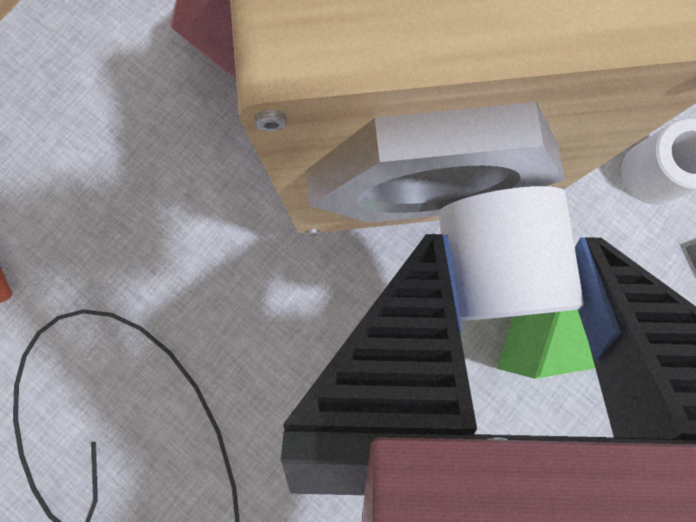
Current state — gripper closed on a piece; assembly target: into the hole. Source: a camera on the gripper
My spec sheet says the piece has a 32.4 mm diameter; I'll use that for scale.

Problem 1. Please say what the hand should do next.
Move the piece 15 mm to the left and 18 mm toward the viewer. Then guide it straight in.
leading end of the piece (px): [499, 204]
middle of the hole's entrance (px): [436, 192]
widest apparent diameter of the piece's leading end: 128 px
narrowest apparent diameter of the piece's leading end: 25 px
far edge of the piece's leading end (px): [498, 216]
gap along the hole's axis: 1 mm
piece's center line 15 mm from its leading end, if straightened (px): [507, 260]
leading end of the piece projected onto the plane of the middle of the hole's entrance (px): [498, 199]
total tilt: 0°
